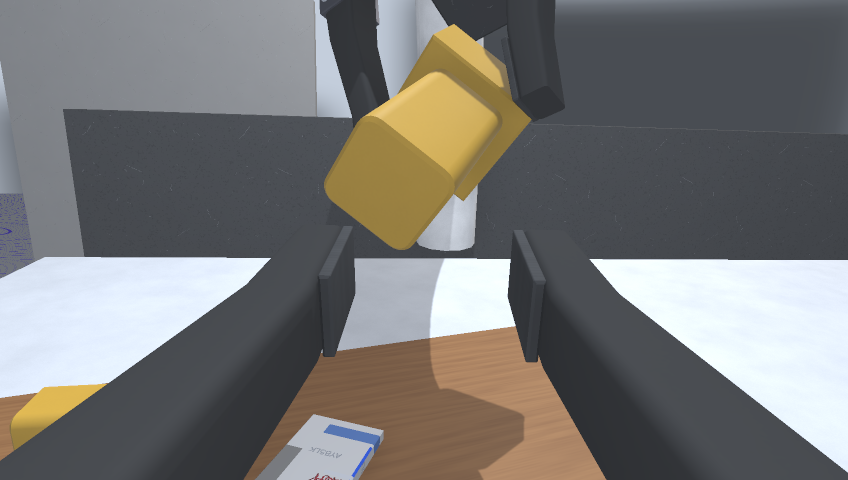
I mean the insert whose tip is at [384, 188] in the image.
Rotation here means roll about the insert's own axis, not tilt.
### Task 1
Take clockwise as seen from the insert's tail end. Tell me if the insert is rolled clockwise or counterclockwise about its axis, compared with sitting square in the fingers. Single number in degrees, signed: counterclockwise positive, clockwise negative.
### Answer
-26

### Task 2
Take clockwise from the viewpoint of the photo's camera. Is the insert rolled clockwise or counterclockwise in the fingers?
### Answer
counterclockwise
